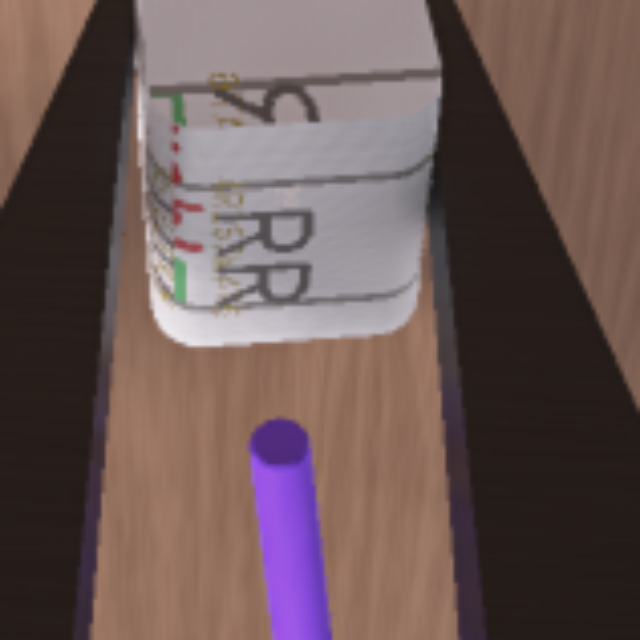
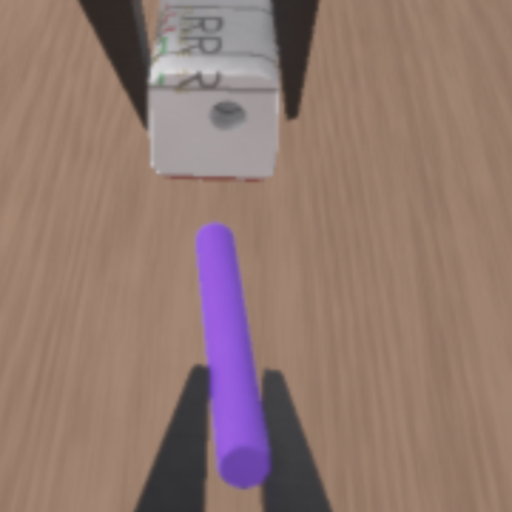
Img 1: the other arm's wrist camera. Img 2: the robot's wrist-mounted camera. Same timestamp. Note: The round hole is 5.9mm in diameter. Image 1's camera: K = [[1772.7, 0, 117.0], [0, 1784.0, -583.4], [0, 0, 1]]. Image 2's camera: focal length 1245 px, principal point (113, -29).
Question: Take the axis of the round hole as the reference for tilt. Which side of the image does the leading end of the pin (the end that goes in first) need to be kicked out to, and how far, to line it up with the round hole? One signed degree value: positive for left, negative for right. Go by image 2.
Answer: -4.5°

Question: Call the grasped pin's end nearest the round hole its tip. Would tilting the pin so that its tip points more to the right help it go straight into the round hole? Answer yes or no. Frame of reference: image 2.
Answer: yes

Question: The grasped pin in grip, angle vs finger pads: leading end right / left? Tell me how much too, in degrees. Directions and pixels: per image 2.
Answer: Left, 4.5 degrees

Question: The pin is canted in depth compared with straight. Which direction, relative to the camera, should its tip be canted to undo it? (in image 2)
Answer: Toward the camera

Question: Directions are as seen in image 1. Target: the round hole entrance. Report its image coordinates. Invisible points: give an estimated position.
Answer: (304, 237)

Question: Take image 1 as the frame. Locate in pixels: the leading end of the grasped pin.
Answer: (279, 441)

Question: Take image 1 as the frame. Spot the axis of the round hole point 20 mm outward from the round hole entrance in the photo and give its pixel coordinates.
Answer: (296, 380)

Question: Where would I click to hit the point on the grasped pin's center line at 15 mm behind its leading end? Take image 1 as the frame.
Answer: (294, 571)

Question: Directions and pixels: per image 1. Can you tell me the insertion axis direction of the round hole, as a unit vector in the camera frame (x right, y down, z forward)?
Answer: [-0.02, -0.85, -0.53]

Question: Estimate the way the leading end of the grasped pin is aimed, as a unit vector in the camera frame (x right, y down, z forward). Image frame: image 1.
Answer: [-0.12, -0.95, -0.29]

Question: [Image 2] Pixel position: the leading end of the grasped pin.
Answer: (215, 240)

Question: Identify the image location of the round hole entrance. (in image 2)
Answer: (227, 116)

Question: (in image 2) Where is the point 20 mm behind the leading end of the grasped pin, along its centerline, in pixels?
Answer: (224, 314)

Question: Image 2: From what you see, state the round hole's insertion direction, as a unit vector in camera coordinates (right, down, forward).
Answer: [0.10, -0.50, 0.86]

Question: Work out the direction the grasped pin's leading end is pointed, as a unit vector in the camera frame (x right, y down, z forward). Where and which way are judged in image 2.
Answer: [0.02, -0.25, 0.97]

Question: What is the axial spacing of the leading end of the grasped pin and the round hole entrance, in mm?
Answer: 29 mm

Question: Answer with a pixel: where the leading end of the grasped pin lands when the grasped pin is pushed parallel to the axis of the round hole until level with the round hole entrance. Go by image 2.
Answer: (219, 115)

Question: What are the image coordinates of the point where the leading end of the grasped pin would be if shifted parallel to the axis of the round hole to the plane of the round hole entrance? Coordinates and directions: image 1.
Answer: (289, 240)

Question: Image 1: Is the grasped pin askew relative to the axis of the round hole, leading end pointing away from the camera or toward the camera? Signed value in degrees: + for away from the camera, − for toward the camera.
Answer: 13.9

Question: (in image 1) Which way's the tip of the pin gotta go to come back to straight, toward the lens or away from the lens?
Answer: Toward

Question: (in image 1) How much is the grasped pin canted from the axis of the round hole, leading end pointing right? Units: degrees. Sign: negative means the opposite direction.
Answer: -7.5
